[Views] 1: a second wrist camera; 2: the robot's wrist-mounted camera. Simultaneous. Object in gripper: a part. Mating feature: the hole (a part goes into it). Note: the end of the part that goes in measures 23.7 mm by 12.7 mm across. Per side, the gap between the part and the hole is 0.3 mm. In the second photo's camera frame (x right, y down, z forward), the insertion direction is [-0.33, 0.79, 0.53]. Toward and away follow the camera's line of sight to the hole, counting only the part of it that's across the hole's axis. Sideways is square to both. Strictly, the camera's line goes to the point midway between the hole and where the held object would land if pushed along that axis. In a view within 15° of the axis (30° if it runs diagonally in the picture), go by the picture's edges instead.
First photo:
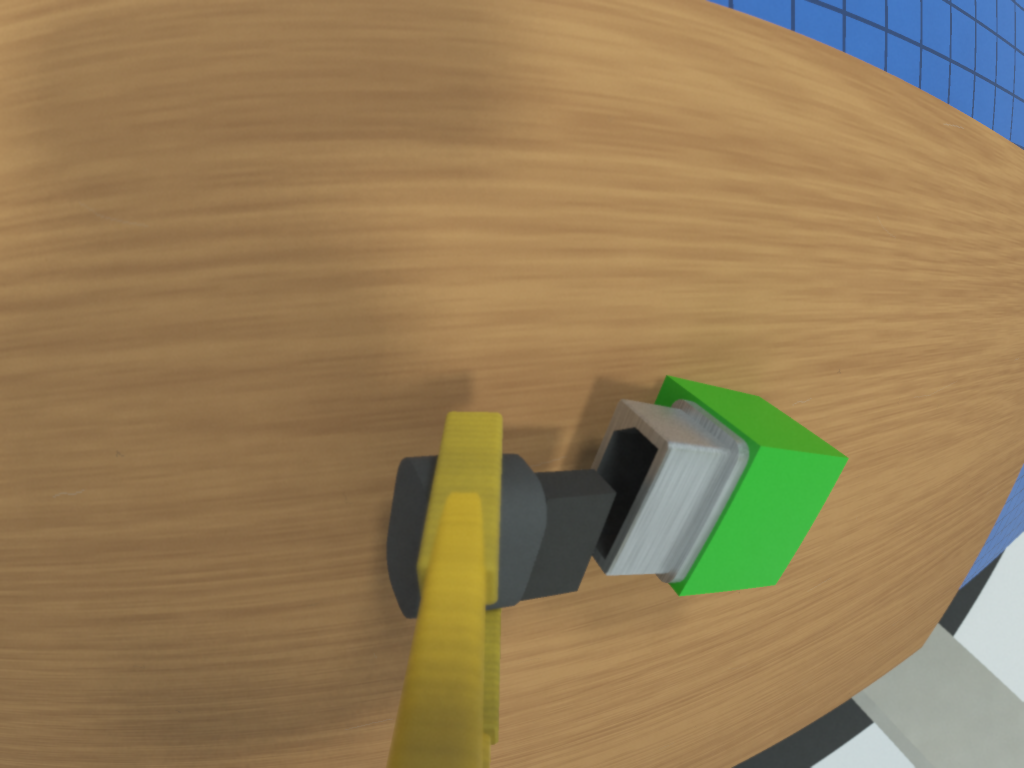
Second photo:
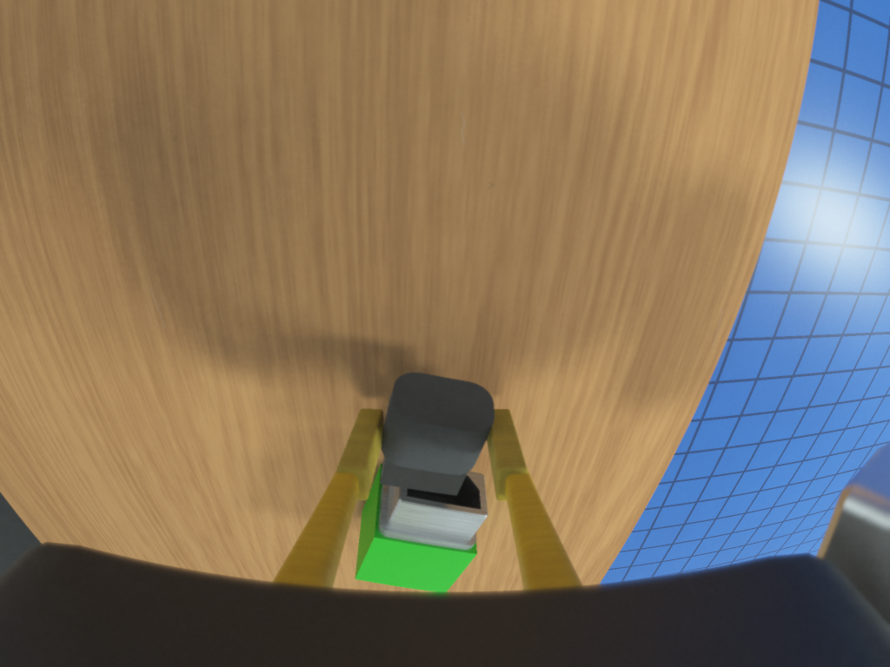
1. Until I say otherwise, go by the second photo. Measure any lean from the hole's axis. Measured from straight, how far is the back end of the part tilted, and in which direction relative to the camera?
6°, toward the camera
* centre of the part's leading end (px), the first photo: (580, 524)
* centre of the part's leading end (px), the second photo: (419, 473)

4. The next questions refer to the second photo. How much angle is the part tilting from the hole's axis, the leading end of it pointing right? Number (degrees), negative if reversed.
4

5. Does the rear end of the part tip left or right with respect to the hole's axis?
left
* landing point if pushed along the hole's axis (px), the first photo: (593, 524)
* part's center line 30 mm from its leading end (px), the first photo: (430, 538)
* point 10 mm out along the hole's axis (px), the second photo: (454, 467)
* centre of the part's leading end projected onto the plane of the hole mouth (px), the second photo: (416, 479)
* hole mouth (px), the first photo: (613, 487)
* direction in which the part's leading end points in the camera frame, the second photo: [-0.23, 0.76, 0.61]
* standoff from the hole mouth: 3.2 mm
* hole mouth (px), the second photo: (444, 486)
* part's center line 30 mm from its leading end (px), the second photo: (440, 411)
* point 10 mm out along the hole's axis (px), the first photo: (568, 483)

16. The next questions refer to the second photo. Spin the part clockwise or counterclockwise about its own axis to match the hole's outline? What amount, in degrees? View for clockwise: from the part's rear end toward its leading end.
counterclockwise, 1 degree

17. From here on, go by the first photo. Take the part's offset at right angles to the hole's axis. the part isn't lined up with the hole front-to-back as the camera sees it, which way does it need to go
forward, toward the camera

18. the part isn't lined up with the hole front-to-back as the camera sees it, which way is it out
back, away from the camera
